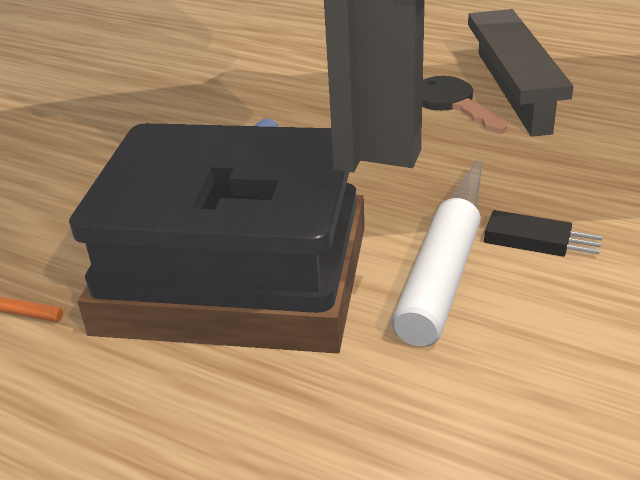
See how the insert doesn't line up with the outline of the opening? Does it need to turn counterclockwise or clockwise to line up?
counterclockwise
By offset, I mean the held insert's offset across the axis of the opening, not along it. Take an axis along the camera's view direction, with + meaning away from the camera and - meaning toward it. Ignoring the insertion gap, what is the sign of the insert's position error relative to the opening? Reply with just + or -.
-
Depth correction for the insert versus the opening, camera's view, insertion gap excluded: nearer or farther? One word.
farther
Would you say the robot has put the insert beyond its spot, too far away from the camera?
No
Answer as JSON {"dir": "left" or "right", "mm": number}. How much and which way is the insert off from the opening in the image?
{"dir": "right", "mm": 37.0}
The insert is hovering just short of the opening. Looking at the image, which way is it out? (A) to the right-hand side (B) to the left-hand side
A
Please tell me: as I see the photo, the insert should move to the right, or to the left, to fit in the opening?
To the left
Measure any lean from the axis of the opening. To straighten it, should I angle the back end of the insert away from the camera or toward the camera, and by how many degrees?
Away from the camera, 4 degrees
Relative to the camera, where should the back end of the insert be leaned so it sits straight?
Away from the camera
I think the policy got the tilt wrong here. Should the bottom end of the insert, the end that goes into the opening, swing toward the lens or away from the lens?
toward
